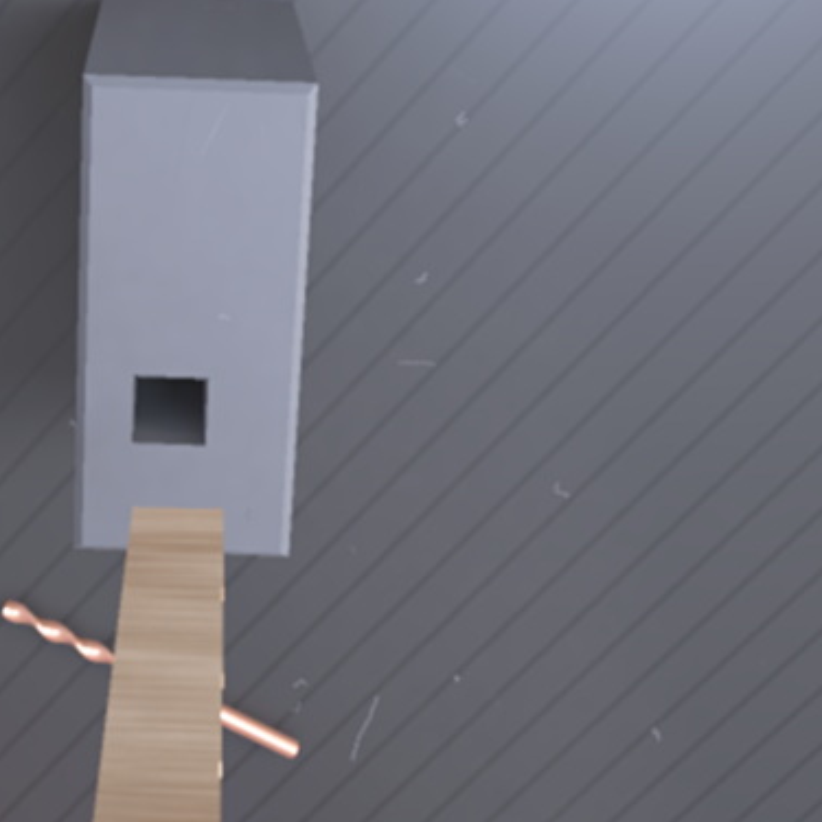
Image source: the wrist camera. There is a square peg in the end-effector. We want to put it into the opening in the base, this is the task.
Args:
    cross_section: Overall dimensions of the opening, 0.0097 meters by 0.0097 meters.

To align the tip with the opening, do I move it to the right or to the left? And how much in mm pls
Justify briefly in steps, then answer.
Tip at (178, 547), opening at (169, 410)
Gap along the axis ≈ 38.5 mm
Pushed straight in, it lands at (180, 374)
Its miss has a component of 9.9 px to the right
Scale that way ≈ 7.74 px/mm
Offset = 9.9 / 7.74 = 1.3 mm
Final answer: 1.3 mm left
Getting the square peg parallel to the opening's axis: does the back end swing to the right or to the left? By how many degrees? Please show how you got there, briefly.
Tip at (178, 547)
30 mm back along its center line: (165, 746)
If it were straight, that would be at (175, 753)
The difference has a component of 10.8 px to the left
At about 11.91 px/mm, that's 10.8 / 11.91 = 0.9 mm
Its back end leans asin(0.9 / 30) = 2° that way, so its tip points to the right
Final answer: 2° right
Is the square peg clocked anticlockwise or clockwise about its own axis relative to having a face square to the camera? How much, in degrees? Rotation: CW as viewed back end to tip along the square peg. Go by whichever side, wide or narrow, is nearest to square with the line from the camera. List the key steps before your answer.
Across its tip, its midline runs from (133, 546) to (223, 548)
Square to the camera, that would run from (133, 543) to (223, 550)
So it's rolled about 3° anticlockwise
Final answer: 3° anticlockwise
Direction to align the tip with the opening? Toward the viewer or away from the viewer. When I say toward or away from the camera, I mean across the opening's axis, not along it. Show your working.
Tip at (178, 547), opening at (169, 410)
Gap along the axis ≈ 38.5 mm
Pushed straight in, it lands at (180, 374)
Its miss has a component of 36.6 px toward the viewer
Scale that way ≈ 7.03 px/mm
Offset = 36.6 / 7.03 = 5.2 mm
Final answer: Away
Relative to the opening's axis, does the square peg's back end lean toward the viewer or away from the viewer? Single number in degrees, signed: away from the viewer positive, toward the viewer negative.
-1
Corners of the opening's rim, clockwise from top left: (133, 375), (208, 378), (205, 446), (131, 443)
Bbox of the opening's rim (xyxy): [131, 375, 208, 446]
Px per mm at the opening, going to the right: 7.7
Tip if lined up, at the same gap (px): (165, 591)
